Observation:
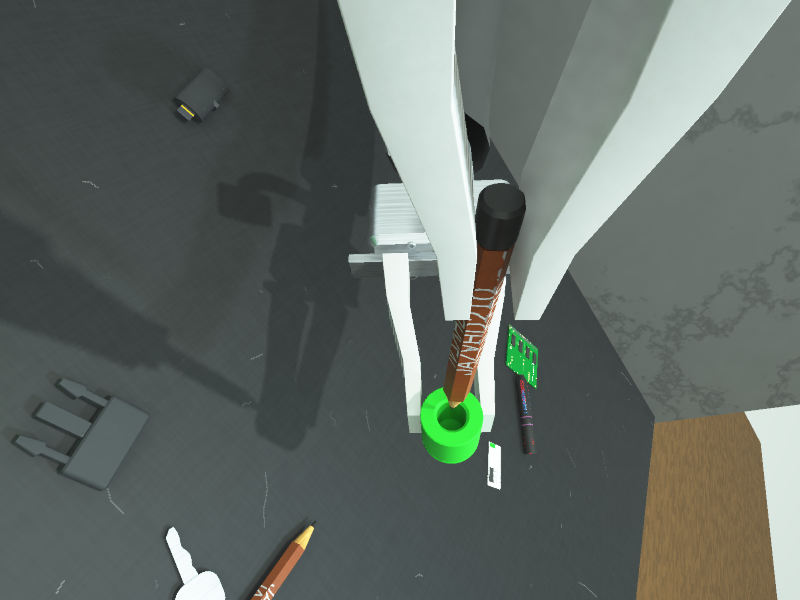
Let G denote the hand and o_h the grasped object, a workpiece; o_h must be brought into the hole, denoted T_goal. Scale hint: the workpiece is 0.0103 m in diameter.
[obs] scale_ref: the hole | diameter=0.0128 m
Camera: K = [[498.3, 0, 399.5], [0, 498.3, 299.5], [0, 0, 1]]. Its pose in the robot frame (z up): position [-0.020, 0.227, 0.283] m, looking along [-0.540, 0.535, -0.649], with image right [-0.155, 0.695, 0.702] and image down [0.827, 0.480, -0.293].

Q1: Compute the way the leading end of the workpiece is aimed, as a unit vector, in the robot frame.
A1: [-0.01, 0.71, -0.70]
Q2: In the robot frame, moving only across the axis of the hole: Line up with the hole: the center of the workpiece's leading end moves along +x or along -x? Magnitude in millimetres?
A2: +x, 1 mm
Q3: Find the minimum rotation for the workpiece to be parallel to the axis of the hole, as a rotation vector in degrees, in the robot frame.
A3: [4, 0, 0]
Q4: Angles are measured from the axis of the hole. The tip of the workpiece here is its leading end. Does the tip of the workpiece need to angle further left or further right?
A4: Further right
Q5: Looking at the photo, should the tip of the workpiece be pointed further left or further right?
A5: It should be pointed further right.
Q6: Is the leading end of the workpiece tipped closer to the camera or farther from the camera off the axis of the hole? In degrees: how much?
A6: farther, 1 degree
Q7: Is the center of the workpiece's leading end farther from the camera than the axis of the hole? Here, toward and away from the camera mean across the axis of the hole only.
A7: yes
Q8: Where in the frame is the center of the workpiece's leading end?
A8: (452, 408)
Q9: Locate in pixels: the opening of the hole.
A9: (451, 415)
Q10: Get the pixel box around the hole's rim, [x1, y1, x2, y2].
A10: [436, 400, 466, 429]
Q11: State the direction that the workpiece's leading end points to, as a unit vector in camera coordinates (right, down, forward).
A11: [0.00, 0.54, 0.84]
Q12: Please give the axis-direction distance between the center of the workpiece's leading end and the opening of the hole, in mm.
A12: 6 mm
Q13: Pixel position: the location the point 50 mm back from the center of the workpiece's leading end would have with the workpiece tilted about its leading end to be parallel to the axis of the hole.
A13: (456, 351)
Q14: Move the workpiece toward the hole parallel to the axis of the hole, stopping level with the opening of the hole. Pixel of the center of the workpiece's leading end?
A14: (451, 413)
